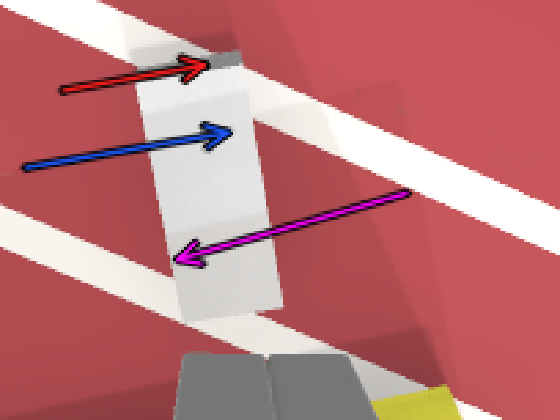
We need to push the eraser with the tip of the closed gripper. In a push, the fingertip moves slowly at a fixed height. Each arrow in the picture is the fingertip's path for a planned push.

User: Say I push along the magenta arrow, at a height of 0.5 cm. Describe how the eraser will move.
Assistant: It slides, and turns clockwise by about 50° (seen from above).
